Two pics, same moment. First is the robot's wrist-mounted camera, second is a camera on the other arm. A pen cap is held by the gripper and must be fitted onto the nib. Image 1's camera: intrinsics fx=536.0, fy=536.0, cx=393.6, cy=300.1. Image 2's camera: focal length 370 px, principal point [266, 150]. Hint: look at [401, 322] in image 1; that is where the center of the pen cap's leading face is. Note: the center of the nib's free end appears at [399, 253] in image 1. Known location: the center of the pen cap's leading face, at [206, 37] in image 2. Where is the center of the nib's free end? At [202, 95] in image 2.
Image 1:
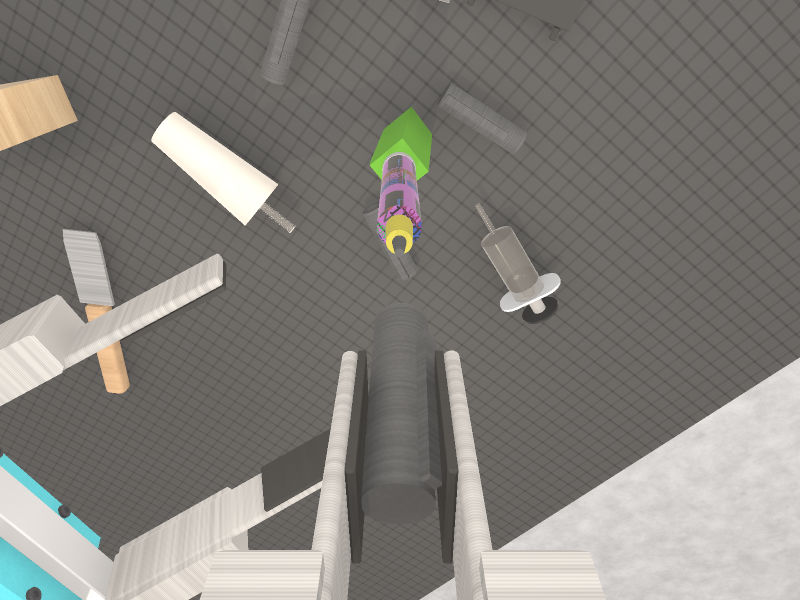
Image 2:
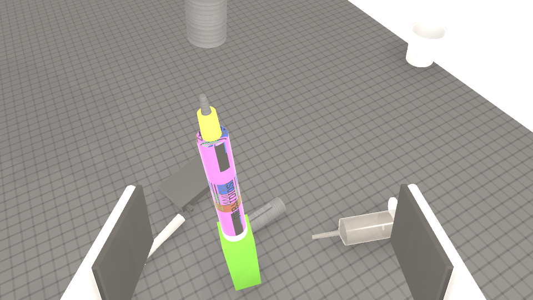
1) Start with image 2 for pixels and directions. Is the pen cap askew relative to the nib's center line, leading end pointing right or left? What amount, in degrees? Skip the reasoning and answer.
8° left
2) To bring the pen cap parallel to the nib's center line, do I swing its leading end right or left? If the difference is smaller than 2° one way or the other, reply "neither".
Right
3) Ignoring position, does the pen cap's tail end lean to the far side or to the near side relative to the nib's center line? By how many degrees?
7° to the near side
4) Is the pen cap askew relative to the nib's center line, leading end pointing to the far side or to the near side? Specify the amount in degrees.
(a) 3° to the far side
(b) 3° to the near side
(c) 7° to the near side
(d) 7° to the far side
d
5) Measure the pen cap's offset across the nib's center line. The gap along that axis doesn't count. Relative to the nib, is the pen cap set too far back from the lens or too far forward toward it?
Too far forward toward the lens, 4 mm.
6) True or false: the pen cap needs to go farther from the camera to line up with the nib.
True
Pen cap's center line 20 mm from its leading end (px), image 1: [400, 382]
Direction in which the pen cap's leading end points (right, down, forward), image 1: [0.02, -0.62, 0.78]
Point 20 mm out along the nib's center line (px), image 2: [191, 51]
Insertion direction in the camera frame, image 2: [0.07, 0.70, 0.71]
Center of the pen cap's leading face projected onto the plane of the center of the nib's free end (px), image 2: [219, 98]
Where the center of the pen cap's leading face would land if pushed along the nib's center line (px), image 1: [400, 277]
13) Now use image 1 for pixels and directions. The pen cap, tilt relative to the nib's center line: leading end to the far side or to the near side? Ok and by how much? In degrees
11° to the near side
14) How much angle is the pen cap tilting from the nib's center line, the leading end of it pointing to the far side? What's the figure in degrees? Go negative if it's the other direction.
-11
